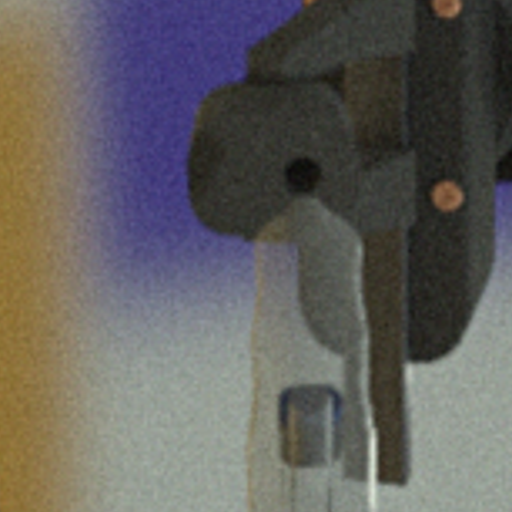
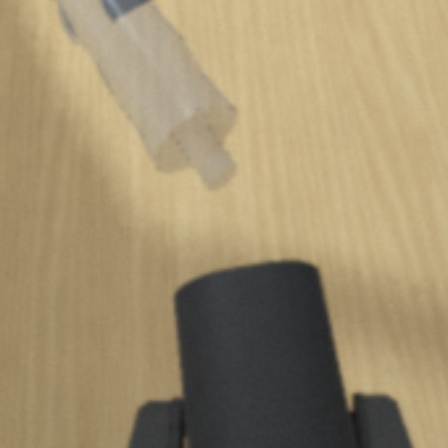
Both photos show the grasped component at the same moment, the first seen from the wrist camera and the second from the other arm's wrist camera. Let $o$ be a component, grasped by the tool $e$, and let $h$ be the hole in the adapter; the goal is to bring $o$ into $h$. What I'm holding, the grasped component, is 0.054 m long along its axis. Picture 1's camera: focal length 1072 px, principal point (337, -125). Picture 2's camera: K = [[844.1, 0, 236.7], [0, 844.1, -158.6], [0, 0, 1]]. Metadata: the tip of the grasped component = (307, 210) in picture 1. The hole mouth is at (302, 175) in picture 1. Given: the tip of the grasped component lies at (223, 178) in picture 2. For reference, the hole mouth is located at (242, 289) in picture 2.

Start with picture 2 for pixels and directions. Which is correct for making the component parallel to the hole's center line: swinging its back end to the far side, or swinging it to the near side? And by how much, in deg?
near side, 1 degree
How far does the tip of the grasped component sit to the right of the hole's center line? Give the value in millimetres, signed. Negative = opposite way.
0
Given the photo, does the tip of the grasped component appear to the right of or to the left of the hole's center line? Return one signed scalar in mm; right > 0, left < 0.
0
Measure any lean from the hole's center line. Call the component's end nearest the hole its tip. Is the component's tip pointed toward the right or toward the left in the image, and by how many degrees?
Toward the right, 25°
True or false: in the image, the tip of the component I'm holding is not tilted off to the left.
True
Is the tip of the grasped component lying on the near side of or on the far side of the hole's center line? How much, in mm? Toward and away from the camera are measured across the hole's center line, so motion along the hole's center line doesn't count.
0 mm
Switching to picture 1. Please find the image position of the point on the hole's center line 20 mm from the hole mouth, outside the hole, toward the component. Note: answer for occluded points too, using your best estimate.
(311, 240)
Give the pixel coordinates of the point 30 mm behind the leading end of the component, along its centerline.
(311, 488)
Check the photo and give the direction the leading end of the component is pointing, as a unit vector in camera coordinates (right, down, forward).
[-0.04, -0.44, 0.90]
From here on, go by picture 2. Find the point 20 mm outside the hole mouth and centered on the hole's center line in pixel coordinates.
(213, 99)
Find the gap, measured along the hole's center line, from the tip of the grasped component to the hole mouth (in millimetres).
11 mm
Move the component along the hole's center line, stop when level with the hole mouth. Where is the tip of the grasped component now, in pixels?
(240, 290)
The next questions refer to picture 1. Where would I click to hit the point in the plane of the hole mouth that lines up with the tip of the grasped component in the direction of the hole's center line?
(302, 177)
